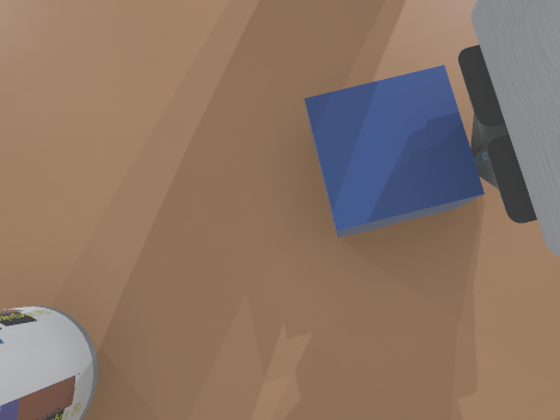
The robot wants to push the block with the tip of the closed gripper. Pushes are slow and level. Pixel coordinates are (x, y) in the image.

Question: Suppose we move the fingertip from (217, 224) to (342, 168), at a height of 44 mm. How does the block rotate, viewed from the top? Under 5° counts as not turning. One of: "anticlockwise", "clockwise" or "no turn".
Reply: no turn

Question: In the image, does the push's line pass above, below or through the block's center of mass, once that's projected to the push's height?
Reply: Through it

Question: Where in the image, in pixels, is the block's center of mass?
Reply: (386, 158)
